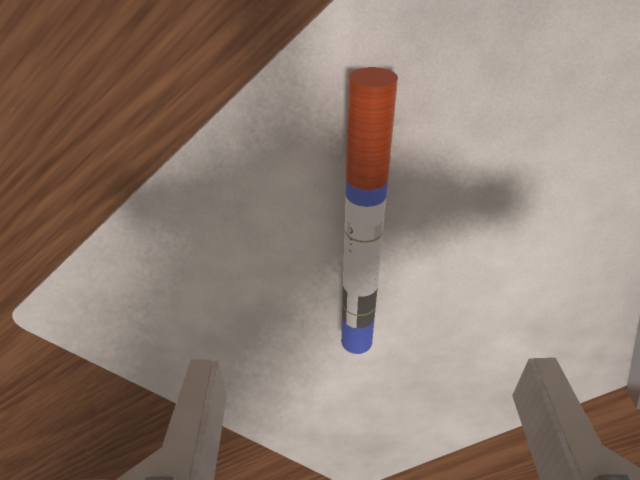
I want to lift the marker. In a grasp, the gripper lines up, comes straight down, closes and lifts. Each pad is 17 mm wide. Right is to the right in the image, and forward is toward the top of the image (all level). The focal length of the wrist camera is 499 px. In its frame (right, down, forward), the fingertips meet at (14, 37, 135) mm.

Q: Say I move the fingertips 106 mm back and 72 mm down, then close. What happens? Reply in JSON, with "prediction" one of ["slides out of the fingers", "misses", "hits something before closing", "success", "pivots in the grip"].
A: {"prediction": "misses"}

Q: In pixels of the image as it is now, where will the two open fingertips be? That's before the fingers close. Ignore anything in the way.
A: (268, 375) and (423, 375)

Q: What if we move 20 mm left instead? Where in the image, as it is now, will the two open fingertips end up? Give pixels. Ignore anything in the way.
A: (150, 378) and (446, 377)

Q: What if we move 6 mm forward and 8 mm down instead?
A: (224, 342) and (516, 340)

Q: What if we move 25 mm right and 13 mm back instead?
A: (314, 405) and (593, 403)

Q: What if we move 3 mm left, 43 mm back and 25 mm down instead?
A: (239, 387) and (459, 386)

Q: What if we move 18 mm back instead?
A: (230, 413) and (503, 412)

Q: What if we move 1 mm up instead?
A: (222, 381) and (520, 380)
